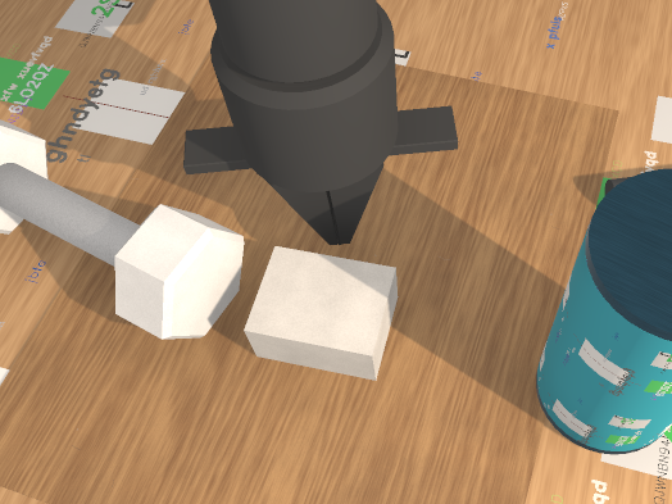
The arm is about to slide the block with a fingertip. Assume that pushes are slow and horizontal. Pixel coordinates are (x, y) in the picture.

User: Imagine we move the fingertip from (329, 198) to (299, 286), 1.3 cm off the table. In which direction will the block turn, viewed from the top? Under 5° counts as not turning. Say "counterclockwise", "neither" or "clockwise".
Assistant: counterclockwise
